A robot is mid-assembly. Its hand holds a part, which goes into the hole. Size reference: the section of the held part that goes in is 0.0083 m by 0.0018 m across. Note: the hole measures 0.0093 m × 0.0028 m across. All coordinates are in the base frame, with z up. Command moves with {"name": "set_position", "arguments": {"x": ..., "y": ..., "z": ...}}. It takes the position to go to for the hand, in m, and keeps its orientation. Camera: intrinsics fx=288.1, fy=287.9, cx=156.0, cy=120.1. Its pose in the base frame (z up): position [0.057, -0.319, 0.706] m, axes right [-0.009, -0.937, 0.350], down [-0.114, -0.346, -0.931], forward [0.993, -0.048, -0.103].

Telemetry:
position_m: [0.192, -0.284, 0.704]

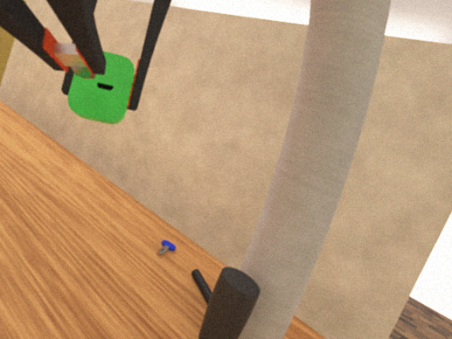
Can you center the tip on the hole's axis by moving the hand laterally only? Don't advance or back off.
{"name": "set_position", "arguments": {"x": 0.192, "y": -0.292, "z": 0.705}}
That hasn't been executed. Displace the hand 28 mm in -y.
{"name": "set_position", "arguments": {"x": 0.192, "y": -0.312, "z": 0.704}}
